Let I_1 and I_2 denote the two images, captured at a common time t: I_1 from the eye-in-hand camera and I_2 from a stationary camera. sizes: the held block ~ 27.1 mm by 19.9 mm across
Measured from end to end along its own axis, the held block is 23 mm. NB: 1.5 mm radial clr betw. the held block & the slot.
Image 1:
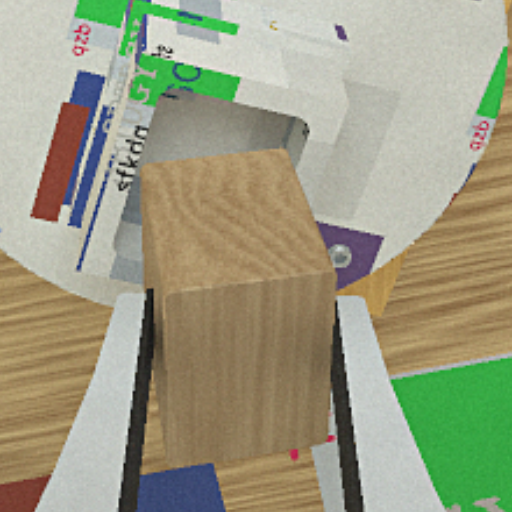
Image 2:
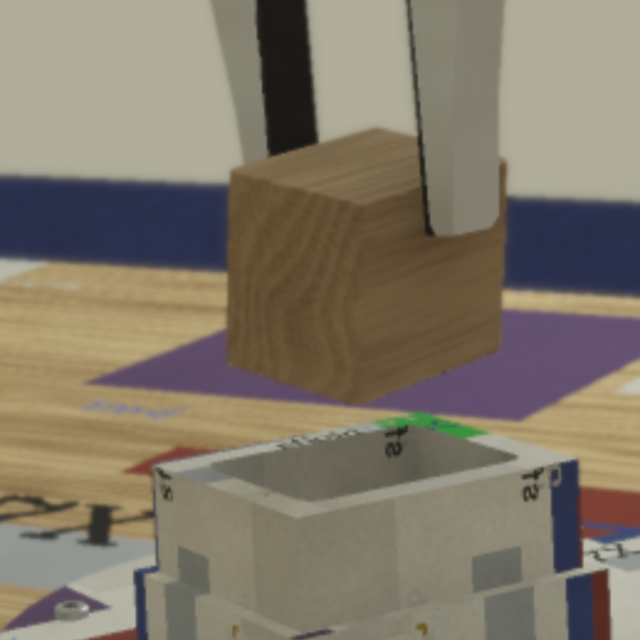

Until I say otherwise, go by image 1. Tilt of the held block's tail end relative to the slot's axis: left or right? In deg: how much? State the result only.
Right, 8°

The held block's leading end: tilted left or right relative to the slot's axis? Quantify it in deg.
Left, 8°

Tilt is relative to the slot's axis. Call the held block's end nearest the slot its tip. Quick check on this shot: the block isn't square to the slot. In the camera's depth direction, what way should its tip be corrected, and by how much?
Away from the camera, 3°

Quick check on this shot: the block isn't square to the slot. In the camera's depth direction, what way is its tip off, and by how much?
Toward the camera, 3°

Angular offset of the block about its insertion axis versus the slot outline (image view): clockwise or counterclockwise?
counterclockwise

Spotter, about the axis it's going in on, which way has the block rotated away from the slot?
Counterclockwise

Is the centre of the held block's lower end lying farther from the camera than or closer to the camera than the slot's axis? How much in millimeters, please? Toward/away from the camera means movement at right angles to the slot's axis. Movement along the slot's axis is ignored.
Closer, 0.9 mm

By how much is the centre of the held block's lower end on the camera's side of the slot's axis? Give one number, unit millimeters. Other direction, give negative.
0.9

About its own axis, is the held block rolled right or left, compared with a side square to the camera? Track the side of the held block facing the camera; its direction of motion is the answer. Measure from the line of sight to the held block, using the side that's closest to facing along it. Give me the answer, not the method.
Right
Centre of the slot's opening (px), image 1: (209, 189)
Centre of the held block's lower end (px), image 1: (214, 236)
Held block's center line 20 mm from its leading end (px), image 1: (245, 352)
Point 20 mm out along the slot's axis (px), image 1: (215, 283)
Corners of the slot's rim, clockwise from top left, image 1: (162, 84), (313, 120), (253, 285), (108, 254)
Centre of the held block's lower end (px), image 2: (364, 356)
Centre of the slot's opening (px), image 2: (362, 461)
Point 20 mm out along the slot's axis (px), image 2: (353, 289)
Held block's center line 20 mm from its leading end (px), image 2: (369, 188)
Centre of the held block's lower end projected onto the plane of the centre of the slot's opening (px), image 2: (369, 460)
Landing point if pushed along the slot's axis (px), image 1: (211, 183)
